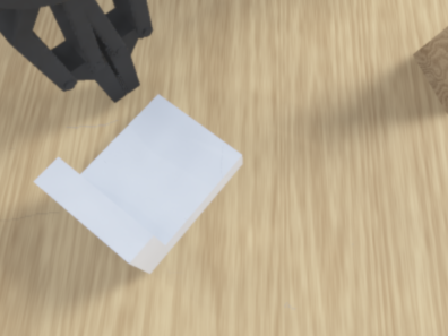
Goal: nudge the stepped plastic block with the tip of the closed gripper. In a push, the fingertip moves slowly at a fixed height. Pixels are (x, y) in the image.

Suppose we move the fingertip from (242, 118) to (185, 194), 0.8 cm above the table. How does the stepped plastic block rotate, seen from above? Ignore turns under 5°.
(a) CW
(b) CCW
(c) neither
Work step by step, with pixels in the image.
In the image, it goes mostly down.
The center of mass is at (140, 188).
The push's line passes right of the center of mass.
Pushing down, right of the center of mass, turns it clockwise.
Answer: a
